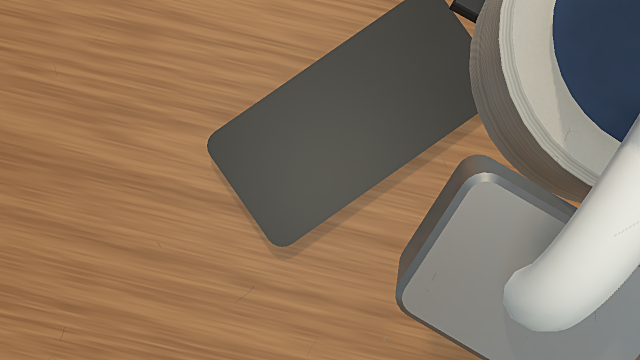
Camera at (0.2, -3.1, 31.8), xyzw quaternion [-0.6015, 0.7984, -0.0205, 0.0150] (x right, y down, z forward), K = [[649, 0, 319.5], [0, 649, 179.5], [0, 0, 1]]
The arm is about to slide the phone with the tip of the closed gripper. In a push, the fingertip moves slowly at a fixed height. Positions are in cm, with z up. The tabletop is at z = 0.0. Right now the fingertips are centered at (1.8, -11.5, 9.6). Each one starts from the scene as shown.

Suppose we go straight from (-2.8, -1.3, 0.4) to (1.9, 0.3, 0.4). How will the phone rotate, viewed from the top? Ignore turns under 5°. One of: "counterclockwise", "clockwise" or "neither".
clockwise

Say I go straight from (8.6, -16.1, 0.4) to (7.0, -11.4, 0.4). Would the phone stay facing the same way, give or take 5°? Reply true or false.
true

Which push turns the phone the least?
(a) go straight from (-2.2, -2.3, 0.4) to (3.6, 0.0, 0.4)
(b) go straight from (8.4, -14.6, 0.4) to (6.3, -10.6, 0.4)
(b)

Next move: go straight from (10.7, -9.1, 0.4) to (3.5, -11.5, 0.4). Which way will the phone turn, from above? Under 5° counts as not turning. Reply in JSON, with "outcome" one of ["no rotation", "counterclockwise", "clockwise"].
{"outcome": "clockwise"}

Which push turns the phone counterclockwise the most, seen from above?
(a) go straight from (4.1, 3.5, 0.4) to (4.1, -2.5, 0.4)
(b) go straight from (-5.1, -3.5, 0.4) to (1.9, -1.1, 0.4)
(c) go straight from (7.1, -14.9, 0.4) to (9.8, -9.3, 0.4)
(c)

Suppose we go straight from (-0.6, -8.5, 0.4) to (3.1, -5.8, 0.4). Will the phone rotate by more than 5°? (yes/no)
yes

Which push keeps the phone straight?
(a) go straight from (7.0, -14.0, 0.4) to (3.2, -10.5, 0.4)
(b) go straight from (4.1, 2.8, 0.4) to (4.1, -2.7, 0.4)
(b)
